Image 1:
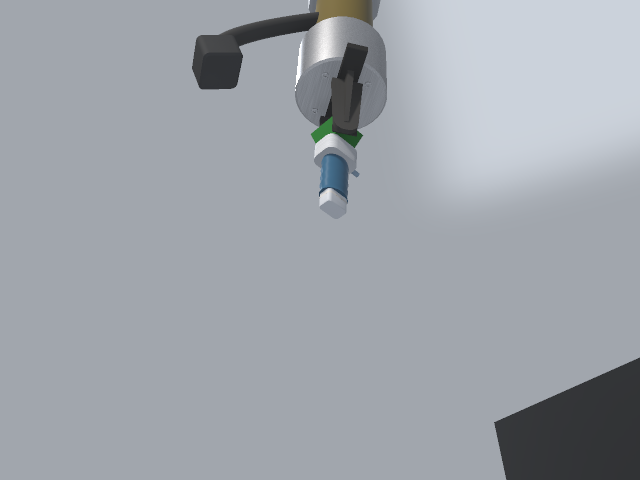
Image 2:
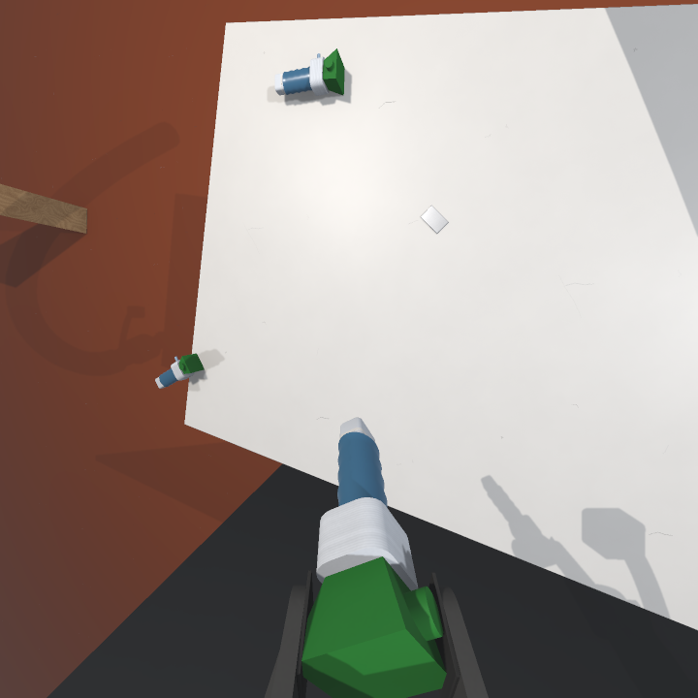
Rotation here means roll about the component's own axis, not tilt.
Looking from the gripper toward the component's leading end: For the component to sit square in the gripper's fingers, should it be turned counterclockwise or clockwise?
Clockwise
